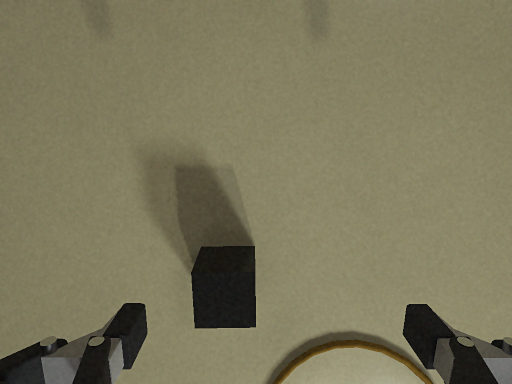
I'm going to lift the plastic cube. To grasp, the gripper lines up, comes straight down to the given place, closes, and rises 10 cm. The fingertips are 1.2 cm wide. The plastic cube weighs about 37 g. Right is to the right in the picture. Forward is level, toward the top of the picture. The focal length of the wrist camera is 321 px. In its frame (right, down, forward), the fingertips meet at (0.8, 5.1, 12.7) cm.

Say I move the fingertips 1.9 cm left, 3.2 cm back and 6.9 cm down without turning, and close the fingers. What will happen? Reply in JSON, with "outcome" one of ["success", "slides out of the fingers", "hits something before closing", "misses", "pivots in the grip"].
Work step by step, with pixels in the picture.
Open fingertips: (155, 295) and (318, 295)
Their height above the table: 1.2 cm
Way in: clear.
The fingers overlap it by 2.2 cm from their tips.
Width at the pads: 3.4 cm
Once gripped, the pads press on it head-on.
Weight: about 37 g
Center of mass: (226, 284), 1.1 cm horizontally from the middle of where it's gripped
The pads can hold that.
Answer: {"outcome": "success"}
